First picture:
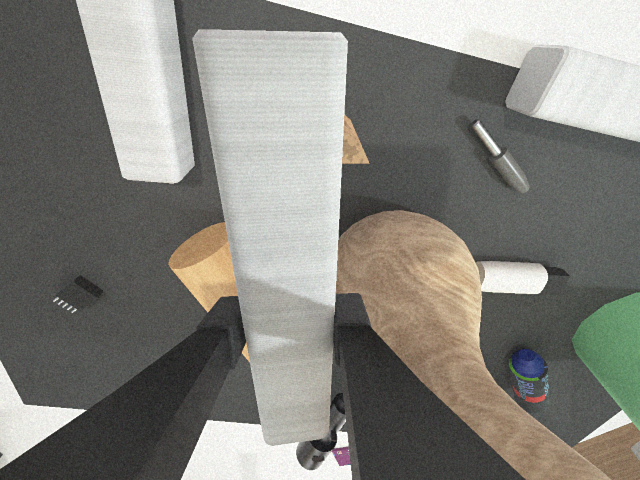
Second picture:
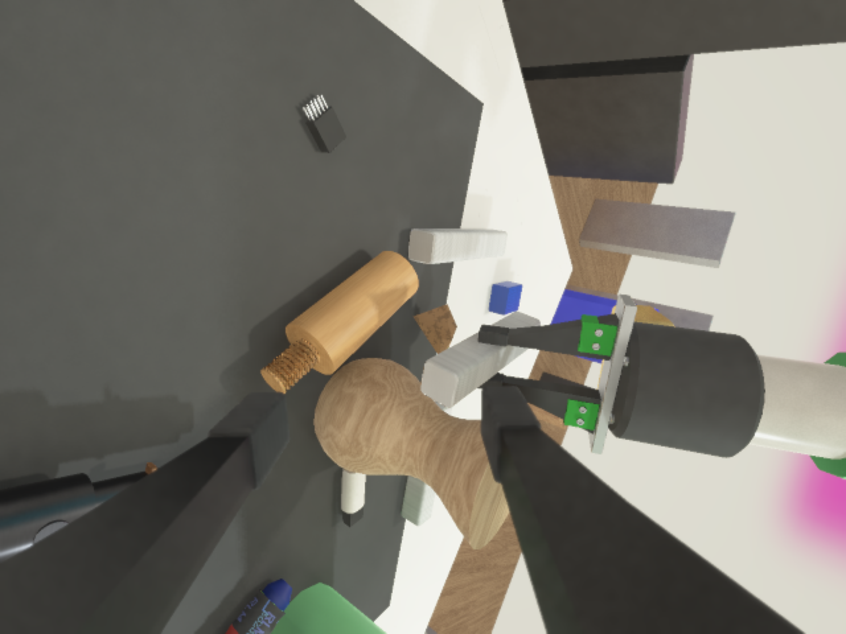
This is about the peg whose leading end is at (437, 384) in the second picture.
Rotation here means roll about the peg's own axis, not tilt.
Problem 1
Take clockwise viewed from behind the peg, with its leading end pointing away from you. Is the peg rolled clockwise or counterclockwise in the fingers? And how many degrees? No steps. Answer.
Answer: 7° counterclockwise
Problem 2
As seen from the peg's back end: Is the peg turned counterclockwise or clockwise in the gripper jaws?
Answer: Counterclockwise
